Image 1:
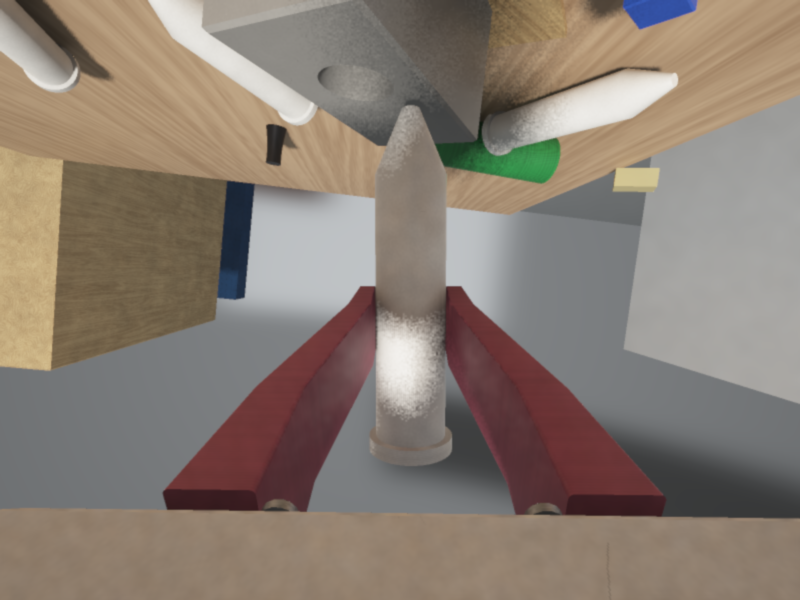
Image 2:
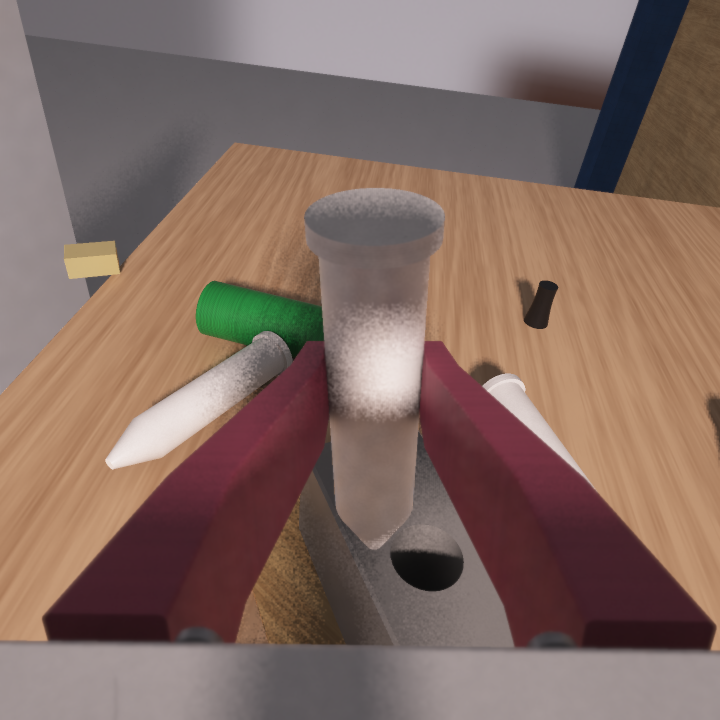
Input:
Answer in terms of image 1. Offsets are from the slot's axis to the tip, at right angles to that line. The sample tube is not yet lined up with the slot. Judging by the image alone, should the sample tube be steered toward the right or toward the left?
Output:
Toward the left
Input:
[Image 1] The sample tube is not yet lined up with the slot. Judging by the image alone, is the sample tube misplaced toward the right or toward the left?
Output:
Toward the right
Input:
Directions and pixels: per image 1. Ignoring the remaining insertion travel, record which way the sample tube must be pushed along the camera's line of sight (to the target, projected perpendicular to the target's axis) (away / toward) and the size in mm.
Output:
Away, 2 mm
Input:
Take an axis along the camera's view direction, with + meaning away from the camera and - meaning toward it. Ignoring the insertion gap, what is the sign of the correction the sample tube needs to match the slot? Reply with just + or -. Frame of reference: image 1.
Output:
+
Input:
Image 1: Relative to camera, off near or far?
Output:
Near
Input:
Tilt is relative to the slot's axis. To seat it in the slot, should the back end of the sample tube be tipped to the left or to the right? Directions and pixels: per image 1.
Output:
left
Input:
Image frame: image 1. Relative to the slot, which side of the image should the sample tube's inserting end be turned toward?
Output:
Right
